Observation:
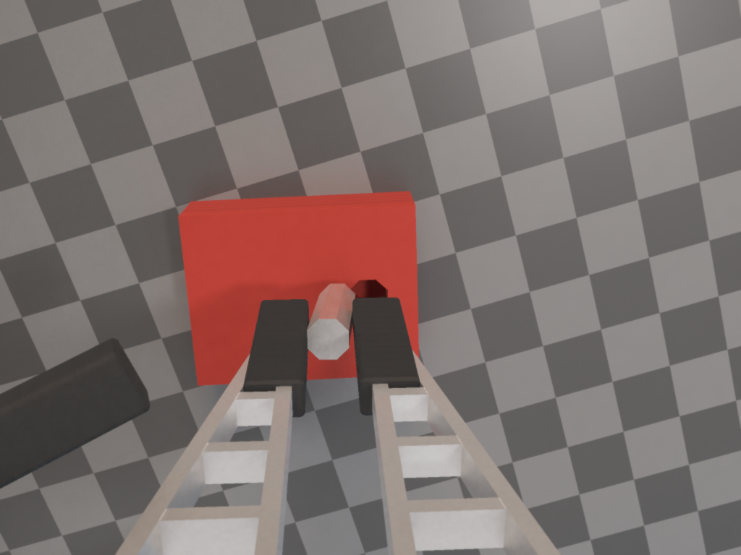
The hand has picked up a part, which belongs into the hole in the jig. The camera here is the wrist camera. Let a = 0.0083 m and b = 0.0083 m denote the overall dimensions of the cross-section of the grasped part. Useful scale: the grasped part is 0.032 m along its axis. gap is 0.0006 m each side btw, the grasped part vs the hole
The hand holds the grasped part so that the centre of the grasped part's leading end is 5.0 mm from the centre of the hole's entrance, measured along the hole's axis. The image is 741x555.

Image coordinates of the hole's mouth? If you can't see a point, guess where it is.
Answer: (368, 298)

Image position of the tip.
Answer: (337, 300)

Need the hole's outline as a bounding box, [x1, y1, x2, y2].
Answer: [348, 279, 388, 317]

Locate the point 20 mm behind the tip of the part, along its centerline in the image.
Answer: (331, 323)

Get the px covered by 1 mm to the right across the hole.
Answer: 4.1

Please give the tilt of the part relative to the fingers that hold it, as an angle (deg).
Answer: 8.4 deg

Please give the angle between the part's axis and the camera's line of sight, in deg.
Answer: 14.1 deg

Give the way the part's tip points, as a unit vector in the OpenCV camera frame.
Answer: [0.02, -0.21, 0.98]

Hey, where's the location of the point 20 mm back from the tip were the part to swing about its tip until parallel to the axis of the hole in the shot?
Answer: (337, 332)

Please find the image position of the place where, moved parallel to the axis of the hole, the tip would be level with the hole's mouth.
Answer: (337, 294)

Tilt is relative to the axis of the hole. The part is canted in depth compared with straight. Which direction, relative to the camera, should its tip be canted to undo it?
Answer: Toward the camera

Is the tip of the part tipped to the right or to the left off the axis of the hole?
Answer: right

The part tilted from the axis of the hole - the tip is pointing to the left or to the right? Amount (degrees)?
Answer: right, 3.0 deg

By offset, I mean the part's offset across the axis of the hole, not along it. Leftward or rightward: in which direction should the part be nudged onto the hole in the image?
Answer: Rightward

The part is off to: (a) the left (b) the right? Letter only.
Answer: a

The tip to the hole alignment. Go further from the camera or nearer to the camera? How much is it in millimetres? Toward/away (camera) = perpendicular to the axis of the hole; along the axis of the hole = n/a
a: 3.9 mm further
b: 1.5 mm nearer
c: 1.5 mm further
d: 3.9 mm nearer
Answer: c

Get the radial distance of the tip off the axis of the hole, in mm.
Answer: 7.5 mm

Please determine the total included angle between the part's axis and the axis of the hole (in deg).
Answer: 6.4 deg
